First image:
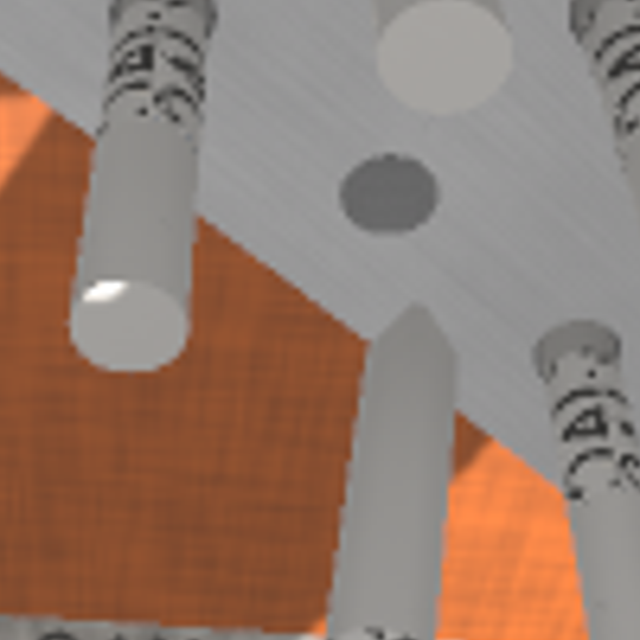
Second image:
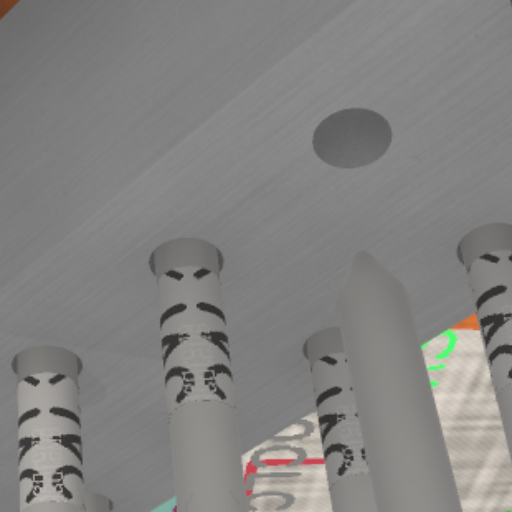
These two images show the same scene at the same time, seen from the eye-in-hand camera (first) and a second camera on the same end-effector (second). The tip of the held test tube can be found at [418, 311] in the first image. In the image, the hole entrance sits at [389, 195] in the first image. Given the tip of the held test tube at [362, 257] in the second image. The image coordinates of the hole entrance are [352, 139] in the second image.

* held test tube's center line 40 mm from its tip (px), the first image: [386, 587]
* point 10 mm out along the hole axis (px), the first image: [394, 245]
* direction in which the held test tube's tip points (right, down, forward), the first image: [0.13, -0.77, 0.63]
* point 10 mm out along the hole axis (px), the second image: [362, 191]
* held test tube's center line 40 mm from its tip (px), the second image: [413, 486]
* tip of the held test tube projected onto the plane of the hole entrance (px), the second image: [342, 149]
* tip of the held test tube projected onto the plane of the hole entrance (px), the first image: [406, 205]

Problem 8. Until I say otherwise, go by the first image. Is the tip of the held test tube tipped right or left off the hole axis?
right

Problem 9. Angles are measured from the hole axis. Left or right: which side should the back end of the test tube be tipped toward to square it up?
Right

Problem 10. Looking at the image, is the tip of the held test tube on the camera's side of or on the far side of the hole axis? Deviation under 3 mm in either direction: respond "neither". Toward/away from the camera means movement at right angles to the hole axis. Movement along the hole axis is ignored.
neither

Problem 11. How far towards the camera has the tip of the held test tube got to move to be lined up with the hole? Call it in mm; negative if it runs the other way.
2
